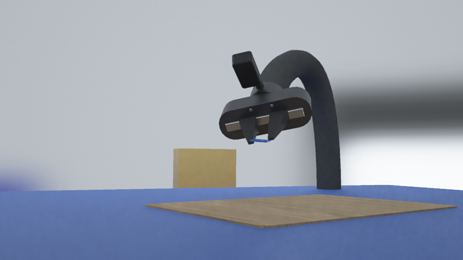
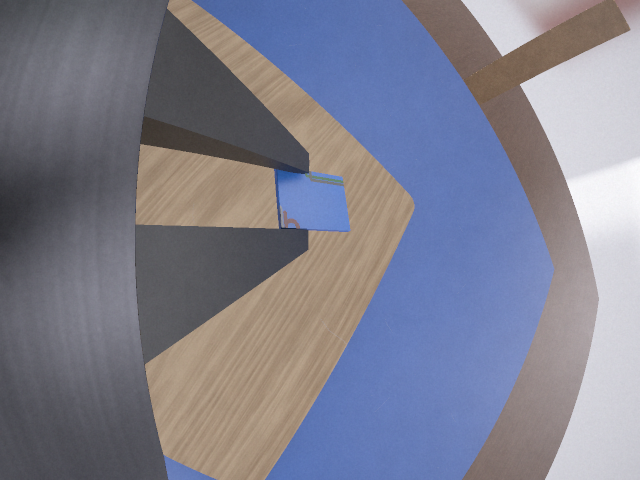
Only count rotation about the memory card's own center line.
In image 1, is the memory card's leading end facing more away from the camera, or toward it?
Toward
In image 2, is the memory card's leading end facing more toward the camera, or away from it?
Away
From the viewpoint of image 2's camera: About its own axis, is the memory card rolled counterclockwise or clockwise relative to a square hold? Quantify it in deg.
Counterclockwise, 14°
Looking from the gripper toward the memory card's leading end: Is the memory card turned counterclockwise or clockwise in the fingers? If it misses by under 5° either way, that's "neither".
Counterclockwise
